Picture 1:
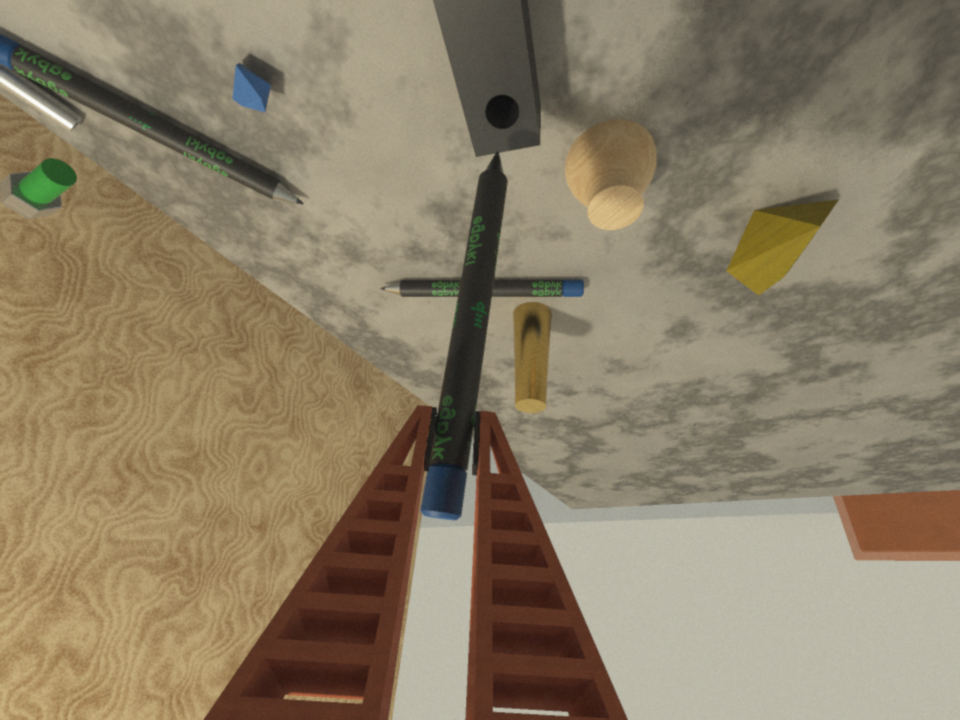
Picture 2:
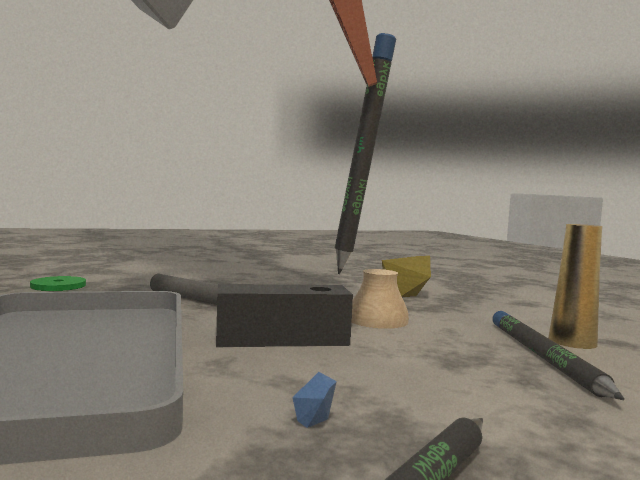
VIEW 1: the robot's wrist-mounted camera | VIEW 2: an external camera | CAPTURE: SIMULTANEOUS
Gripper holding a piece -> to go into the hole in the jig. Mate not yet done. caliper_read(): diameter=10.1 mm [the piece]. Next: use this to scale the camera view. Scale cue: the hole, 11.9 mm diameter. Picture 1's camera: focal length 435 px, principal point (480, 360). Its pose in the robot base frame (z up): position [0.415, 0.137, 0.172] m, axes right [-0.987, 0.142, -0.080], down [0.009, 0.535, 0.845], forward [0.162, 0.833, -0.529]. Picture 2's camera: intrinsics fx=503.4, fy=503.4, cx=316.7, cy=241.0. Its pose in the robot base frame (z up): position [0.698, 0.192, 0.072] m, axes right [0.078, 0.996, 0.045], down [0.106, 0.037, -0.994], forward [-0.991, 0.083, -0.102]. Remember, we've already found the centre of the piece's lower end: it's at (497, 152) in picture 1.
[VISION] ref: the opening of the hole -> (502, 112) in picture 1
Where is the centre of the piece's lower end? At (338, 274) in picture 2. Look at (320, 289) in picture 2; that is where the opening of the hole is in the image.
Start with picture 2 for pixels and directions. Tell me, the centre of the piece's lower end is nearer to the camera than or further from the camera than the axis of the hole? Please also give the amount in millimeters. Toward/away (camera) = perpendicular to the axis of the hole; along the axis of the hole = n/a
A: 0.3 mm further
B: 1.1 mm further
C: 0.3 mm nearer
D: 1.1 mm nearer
D
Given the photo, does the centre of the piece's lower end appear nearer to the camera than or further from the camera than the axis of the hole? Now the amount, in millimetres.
nearer, 1.1 mm
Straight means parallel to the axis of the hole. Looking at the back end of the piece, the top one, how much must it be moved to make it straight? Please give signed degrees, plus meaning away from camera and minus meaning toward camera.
+3°
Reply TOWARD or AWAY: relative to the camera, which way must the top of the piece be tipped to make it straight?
AWAY
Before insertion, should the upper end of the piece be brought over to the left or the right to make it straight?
left
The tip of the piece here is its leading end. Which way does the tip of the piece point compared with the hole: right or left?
Left
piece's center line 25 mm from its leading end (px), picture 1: (489, 206)
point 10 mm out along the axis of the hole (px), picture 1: (500, 128)
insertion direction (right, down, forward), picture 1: [0.08, -0.84, 0.53]
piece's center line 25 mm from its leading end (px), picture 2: (348, 228)
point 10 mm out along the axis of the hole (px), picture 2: (321, 270)
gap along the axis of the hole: 8.8 mm
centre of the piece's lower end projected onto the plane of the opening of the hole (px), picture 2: (338, 290)
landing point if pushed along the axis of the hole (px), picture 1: (498, 138)
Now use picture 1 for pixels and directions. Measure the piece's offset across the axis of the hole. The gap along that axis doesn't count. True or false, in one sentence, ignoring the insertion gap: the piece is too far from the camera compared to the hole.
True, it is too far from the camera.
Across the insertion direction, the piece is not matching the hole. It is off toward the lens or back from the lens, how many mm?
Back from the lens, 9.4 mm.
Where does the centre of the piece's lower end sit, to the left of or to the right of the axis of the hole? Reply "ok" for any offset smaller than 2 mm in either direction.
ok
